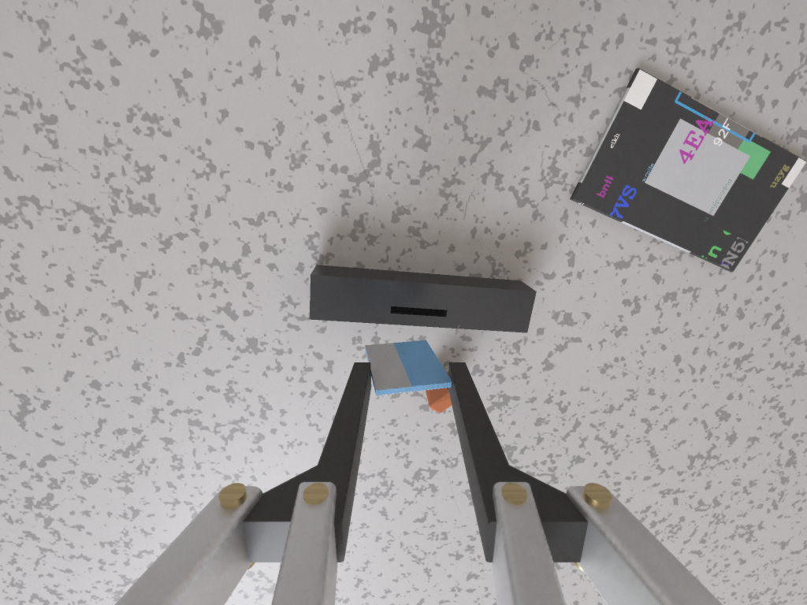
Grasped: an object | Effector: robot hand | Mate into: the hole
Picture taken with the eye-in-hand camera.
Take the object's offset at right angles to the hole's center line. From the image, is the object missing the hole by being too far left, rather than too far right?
Yes

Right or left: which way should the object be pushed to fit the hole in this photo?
It should be pushed to the right.

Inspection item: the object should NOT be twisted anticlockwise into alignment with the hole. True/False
True

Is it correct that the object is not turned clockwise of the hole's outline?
Yes

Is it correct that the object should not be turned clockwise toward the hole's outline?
No

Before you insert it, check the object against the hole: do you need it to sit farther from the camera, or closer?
Closer

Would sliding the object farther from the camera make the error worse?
Yes

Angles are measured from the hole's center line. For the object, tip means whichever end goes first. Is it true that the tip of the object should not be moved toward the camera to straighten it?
Yes

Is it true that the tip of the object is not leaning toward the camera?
No

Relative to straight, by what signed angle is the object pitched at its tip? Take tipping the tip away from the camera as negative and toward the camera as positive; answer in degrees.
+1.6°

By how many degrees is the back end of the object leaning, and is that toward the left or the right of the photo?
6.6°, toward the right.

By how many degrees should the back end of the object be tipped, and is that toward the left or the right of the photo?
6.6°, toward the left.
